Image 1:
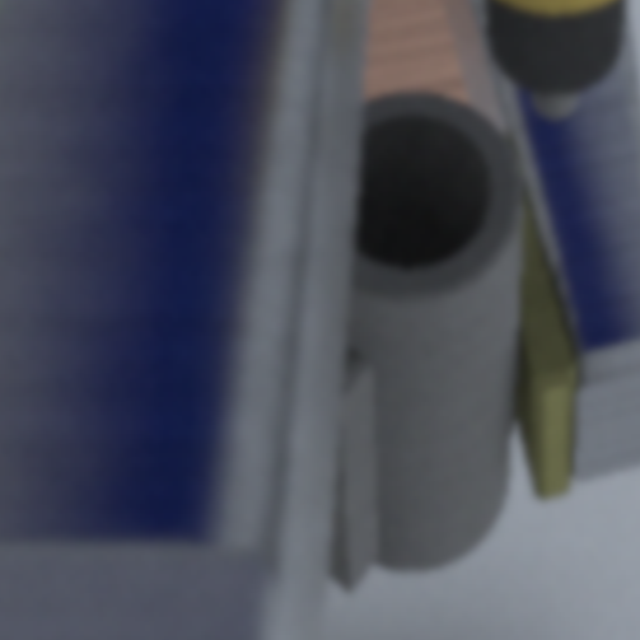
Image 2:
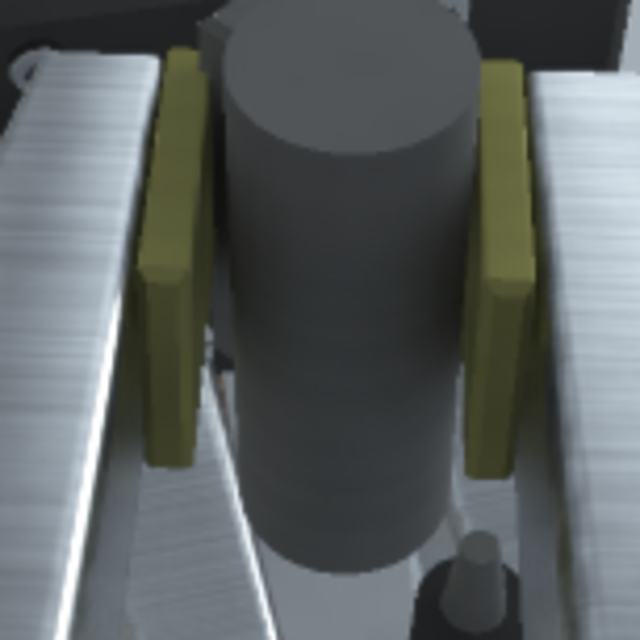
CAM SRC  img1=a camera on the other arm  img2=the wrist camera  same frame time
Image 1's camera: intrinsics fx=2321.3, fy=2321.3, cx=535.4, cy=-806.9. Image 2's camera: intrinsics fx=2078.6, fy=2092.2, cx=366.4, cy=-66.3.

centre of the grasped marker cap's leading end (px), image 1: (410,190)
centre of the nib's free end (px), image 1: (554,98)
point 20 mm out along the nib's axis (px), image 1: (553,311)
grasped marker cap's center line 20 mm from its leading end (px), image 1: (413,379)
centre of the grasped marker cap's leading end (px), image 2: (344,484)
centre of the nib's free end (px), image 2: (480,546)
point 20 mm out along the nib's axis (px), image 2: (508,292)
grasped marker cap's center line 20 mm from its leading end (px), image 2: (349,229)
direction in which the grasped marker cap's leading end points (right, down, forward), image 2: [-0.02, 0.77, 0.63]
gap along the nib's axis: 4.6 mm
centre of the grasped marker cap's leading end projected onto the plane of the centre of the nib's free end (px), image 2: (341,538)
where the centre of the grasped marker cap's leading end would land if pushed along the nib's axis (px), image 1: (407,137)

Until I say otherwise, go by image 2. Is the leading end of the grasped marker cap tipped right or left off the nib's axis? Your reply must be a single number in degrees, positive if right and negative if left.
0.8

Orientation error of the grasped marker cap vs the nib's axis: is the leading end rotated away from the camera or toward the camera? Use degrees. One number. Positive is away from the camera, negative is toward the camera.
2.6

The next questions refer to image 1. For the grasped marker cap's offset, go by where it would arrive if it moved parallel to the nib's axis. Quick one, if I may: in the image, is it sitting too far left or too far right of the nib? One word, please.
left
